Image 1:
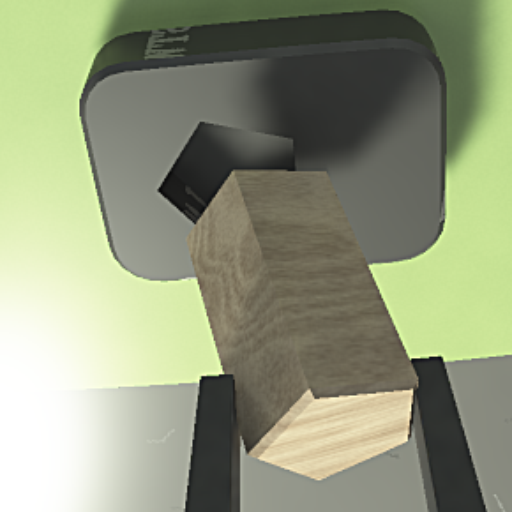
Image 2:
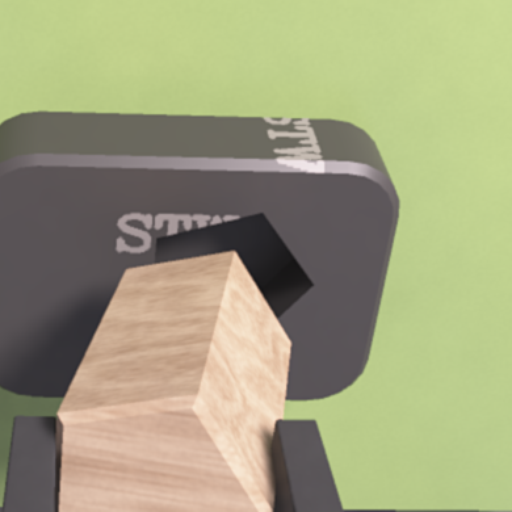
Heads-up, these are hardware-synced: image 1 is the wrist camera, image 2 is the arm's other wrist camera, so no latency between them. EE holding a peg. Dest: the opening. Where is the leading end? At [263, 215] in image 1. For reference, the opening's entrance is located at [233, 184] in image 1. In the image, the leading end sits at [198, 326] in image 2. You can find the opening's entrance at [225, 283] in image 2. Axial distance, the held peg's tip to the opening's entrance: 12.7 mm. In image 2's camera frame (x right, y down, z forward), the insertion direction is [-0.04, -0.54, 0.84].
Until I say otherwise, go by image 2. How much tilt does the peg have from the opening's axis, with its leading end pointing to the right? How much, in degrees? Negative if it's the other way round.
10
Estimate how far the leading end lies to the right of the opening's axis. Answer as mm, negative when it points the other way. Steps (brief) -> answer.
Leading end at [198, 326], opening at [225, 283]
Gap along the axis ≈ 12.7 mm
Pushed straight in, it lands at [191, 282]
Its miss has a component of 33.0 px to the left
Scale that way ≈ 5.52 px/mm
Offset = 33.0 / 5.52 = 6.0 mm
Answer: -6.0
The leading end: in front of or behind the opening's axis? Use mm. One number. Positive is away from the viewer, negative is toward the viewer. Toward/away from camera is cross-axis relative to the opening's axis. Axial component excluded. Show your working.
Image 2: leading end at [198, 326], opening at [225, 283]
Image 1: leading end at [263, 215], opening at [233, 184]
Let g be the gap along the axis, d the offset away from image 2's camera, and s the offset to the right in image 2
s ≈ -6.0 mm
In image 2 it looks 6.5 mm out along the axis: 0.61 g + 0.79 d + 0.02 s = 6.5
In image 1 it looks 6.0 mm out along the axis: 0.53 g - 0.79 d + 0.3 s = 6.0
Solving: g = 12.6 mm, d = -1.4 mm
Answer: -1.4
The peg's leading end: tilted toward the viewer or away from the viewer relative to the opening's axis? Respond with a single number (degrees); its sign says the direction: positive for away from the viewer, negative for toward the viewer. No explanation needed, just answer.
15
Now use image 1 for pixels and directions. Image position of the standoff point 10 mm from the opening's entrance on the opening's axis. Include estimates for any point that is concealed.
[232, 210]
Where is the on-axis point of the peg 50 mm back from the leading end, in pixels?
[339, 425]
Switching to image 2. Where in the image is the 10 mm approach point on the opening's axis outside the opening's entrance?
[231, 317]
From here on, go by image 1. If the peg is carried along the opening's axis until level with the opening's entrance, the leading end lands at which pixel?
[262, 181]
